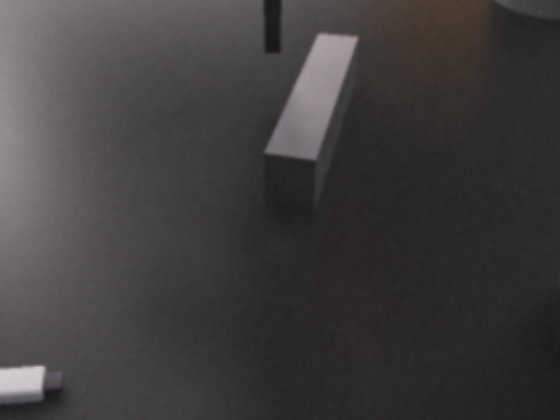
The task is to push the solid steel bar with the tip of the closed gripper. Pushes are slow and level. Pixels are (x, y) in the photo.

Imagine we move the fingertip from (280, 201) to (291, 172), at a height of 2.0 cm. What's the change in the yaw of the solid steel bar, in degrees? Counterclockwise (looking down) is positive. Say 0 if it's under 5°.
0

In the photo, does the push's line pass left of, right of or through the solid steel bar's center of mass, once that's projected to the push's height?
Through it

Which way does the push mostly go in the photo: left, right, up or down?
up
